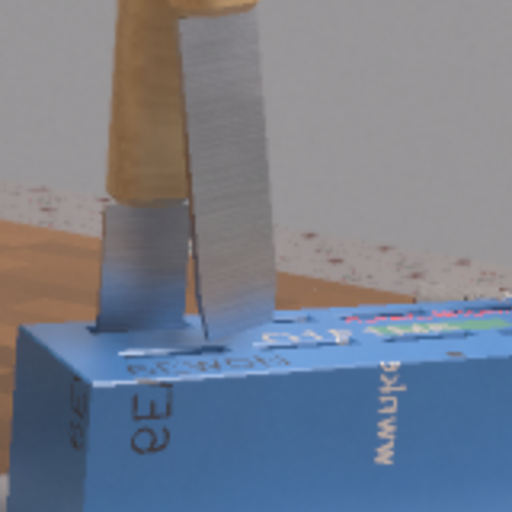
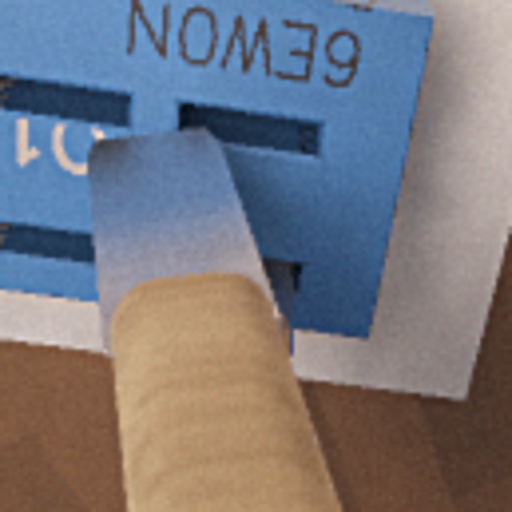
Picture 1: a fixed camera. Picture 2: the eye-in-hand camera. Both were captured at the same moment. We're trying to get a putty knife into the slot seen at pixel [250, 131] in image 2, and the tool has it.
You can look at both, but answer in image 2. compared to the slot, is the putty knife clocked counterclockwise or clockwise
counterclockwise
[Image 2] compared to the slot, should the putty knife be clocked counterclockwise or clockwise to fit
clockwise
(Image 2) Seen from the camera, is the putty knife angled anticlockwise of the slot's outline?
Yes
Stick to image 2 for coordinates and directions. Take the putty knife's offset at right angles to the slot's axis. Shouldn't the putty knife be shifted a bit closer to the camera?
Yes
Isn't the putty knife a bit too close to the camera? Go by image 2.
No
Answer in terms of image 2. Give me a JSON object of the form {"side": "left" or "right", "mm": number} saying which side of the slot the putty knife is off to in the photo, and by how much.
{"side": "left", "mm": 13.5}
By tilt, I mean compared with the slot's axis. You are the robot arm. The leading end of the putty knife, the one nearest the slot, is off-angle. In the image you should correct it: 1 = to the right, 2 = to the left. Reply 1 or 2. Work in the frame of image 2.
1
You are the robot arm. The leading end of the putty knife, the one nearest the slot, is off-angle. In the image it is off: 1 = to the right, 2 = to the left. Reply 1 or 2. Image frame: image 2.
2
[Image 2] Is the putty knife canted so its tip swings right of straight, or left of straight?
Left
